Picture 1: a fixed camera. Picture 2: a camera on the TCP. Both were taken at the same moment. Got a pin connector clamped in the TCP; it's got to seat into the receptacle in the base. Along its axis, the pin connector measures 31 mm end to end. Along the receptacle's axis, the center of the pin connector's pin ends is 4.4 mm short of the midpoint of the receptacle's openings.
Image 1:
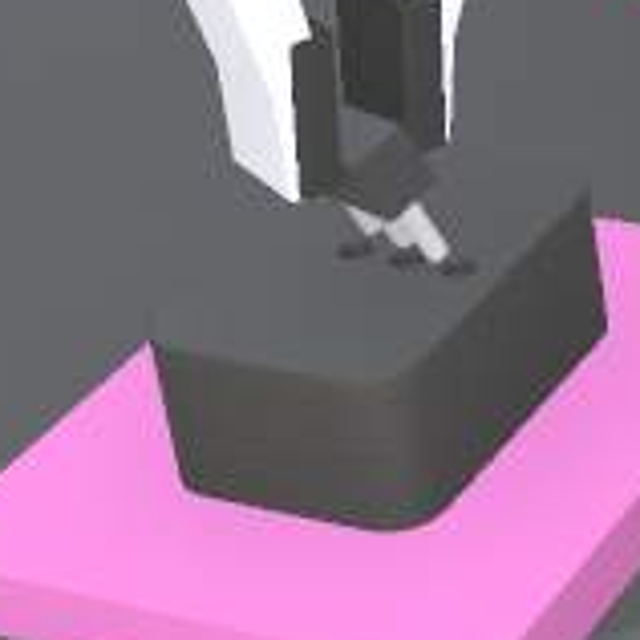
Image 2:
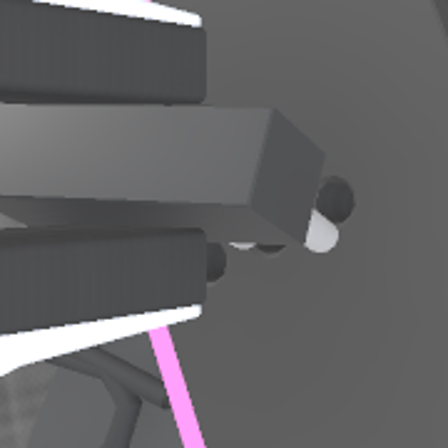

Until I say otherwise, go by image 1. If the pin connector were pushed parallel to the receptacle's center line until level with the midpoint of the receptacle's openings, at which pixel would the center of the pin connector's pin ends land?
[409, 258]
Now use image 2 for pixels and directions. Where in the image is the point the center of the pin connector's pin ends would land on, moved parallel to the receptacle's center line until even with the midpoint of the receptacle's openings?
[265, 233]
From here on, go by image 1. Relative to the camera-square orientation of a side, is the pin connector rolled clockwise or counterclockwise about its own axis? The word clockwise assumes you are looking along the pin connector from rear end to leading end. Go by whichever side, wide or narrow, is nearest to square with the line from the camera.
counterclockwise
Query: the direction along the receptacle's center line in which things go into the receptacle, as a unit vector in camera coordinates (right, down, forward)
[0.06, 0.88, 0.48]
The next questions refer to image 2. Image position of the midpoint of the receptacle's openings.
[267, 232]
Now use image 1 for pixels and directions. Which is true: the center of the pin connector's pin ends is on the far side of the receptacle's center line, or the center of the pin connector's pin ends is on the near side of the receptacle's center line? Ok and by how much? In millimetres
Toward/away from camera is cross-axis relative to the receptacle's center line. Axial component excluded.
near side, 0.2 mm
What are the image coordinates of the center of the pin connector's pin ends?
[405, 239]
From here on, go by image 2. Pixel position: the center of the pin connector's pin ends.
[246, 234]
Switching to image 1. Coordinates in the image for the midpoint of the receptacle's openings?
[407, 258]
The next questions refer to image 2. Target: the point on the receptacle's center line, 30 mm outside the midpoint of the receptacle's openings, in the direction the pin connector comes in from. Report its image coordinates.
[113, 235]
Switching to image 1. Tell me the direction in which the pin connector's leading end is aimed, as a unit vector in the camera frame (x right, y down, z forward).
[0.38, 0.73, 0.57]
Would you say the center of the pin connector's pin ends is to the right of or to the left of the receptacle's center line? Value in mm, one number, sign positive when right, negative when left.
0.3
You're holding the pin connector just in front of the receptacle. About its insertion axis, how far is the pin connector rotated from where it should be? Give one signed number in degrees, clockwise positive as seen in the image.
+23°
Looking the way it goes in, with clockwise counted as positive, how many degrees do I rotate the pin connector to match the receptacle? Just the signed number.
-23
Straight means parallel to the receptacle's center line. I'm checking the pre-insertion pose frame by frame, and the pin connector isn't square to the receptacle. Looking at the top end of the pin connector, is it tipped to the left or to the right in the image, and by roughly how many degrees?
To the left, about 21°
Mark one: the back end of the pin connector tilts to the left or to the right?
left
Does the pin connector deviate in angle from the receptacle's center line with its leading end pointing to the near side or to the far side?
far side
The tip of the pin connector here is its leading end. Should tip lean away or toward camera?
toward
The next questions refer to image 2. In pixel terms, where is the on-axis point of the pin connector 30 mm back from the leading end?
[124, 155]
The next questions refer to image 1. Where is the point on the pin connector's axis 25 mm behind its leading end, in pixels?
[343, 150]
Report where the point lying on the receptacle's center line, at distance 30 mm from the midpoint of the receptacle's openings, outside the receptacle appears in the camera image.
[385, 129]
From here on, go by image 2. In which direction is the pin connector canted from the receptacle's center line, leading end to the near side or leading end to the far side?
far side
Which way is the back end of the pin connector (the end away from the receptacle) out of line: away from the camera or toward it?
Toward it
